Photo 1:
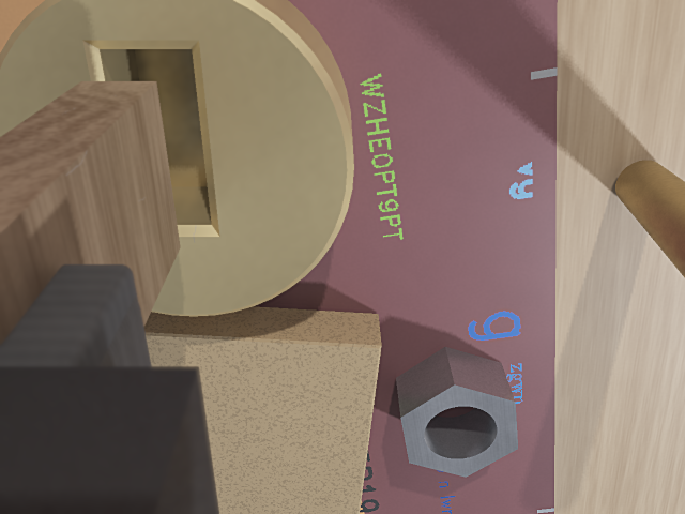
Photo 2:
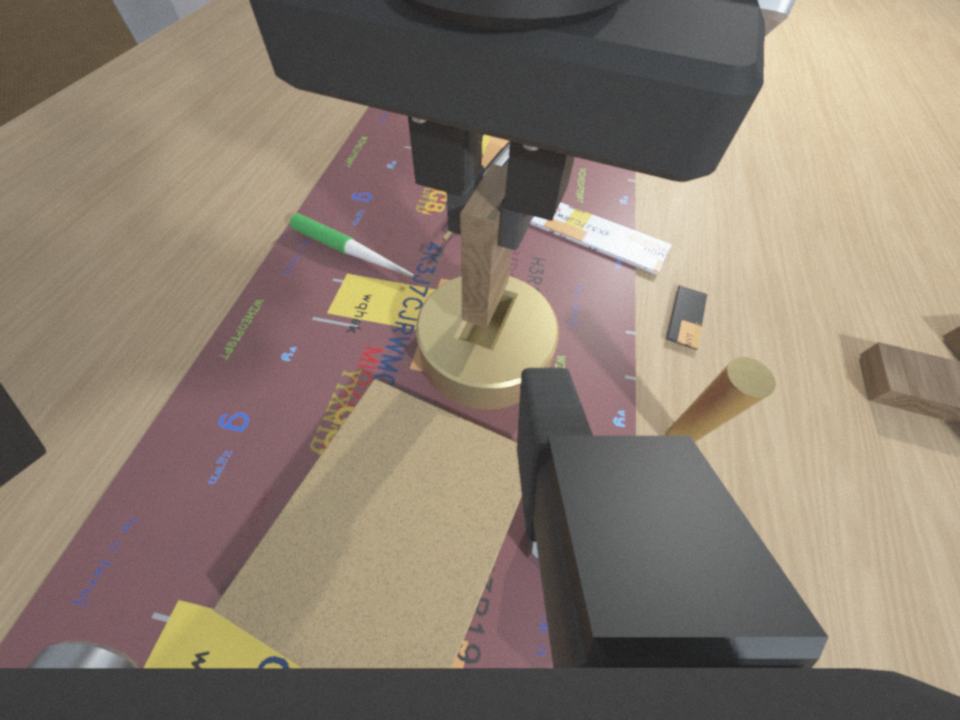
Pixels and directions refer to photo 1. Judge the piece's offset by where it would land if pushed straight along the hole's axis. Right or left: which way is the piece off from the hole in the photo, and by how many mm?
Left, 1.2 mm

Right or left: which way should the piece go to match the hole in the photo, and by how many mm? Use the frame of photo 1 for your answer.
Right, 1.2 mm

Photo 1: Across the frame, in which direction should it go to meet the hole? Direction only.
right
